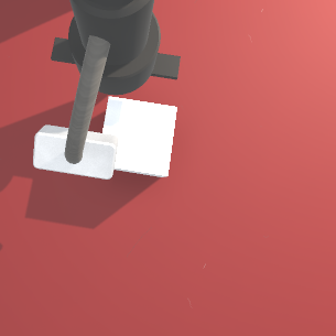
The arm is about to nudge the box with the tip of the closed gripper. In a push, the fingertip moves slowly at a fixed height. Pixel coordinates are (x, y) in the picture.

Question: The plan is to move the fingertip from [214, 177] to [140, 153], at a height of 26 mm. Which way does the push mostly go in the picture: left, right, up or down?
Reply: left

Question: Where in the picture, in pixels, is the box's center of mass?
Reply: [136, 138]

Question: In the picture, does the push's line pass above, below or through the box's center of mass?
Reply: Below it

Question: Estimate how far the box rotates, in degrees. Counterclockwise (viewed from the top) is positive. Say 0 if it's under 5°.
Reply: -19
